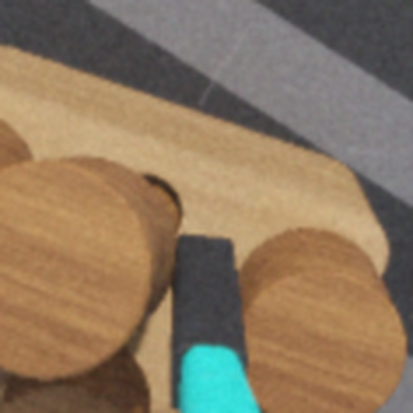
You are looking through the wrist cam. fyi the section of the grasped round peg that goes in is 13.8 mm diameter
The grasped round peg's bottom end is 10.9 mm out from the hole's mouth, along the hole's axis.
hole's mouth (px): (142, 212)
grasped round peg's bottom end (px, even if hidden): (140, 222)
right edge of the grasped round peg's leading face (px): (174, 223)
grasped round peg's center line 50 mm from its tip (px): (79, 252)
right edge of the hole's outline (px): (183, 213)
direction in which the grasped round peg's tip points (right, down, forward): [0.19, -0.03, 0.98]
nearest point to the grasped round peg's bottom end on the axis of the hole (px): (138, 228)
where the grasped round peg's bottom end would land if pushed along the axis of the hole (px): (144, 207)

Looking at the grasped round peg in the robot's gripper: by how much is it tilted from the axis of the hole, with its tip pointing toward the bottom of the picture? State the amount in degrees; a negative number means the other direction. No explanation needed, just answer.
10.5

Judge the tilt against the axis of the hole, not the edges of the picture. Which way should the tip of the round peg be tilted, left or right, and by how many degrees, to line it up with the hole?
Left, 5.7 degrees

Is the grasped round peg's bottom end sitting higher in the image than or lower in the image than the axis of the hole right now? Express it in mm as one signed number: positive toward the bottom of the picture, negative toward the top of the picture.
-1.1

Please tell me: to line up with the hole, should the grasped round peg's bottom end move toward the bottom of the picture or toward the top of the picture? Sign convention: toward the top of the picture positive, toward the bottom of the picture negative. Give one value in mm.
-1.1
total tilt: 12.0°
